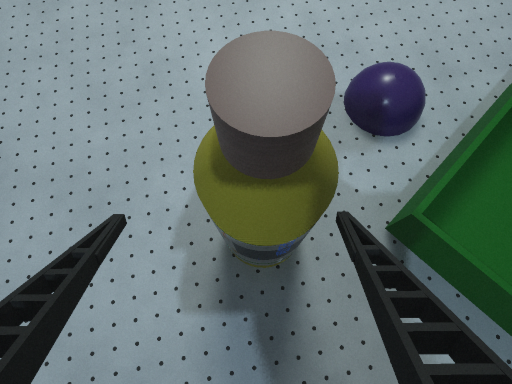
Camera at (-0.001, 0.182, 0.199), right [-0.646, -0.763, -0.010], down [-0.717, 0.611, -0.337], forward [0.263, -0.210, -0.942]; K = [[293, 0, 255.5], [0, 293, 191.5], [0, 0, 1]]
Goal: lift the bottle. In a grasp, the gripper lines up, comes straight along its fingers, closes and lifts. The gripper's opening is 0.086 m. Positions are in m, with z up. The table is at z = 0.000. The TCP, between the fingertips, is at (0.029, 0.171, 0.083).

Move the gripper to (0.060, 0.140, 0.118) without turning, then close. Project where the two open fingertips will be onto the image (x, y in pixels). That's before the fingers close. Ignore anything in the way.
(112, 70) and (361, 67)

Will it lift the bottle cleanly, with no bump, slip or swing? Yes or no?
Yes

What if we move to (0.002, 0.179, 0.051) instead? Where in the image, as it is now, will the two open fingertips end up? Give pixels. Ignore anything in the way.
(170, 288) and (349, 286)

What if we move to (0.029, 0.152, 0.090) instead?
(157, 184) and (373, 181)
